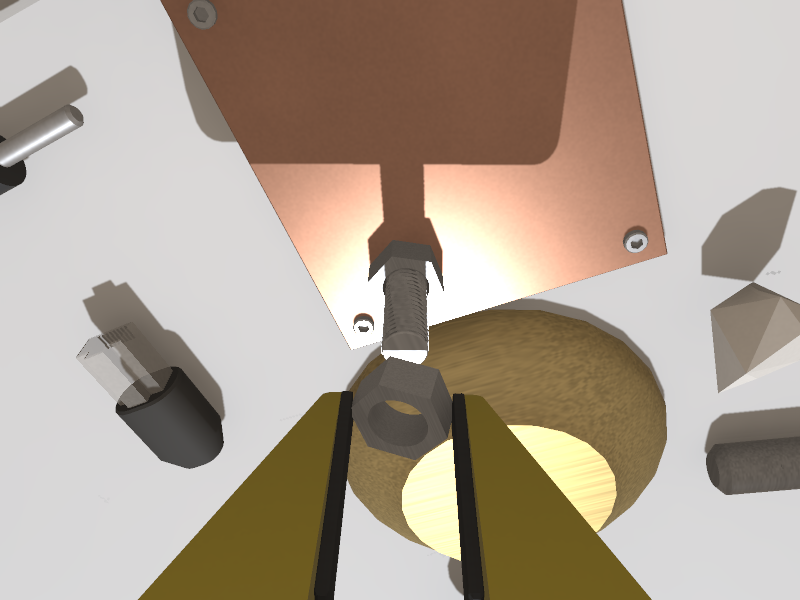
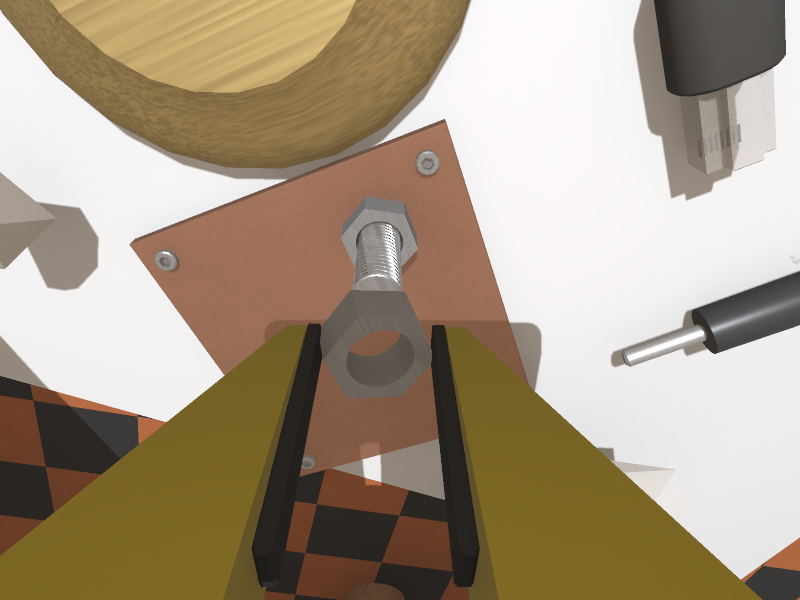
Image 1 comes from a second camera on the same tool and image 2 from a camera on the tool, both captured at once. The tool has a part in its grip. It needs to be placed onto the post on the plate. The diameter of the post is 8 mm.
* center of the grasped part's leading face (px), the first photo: (408, 392)
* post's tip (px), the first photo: (405, 351)
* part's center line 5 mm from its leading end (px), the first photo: (400, 415)
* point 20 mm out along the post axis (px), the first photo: (403, 440)
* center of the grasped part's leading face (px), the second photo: (371, 329)
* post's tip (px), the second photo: (376, 296)
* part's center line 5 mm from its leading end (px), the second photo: (378, 350)
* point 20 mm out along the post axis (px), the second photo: (372, 381)
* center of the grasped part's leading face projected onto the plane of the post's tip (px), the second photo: (373, 294)
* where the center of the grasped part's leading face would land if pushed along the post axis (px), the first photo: (408, 353)

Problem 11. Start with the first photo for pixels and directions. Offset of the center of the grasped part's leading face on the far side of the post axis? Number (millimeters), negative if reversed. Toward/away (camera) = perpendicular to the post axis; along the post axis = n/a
0.4

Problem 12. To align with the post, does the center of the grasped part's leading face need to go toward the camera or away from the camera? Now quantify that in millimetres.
toward, 0.4 mm

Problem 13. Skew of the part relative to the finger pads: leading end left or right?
right

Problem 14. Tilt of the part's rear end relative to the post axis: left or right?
left

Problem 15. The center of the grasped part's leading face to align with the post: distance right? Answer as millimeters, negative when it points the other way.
-0.6

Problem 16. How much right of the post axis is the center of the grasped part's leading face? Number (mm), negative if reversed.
0.6

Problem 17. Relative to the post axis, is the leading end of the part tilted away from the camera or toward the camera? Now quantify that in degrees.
toward, 1 degree

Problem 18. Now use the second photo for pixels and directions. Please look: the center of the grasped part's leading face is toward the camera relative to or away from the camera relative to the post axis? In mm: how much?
toward, 0.4 mm
